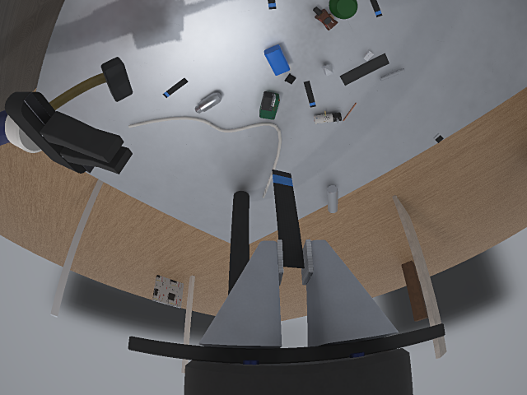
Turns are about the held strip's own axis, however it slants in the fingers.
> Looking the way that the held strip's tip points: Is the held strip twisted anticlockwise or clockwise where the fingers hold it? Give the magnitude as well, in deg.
19 deg clockwise
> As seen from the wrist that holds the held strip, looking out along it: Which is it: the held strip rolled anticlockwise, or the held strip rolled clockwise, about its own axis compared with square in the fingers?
Clockwise
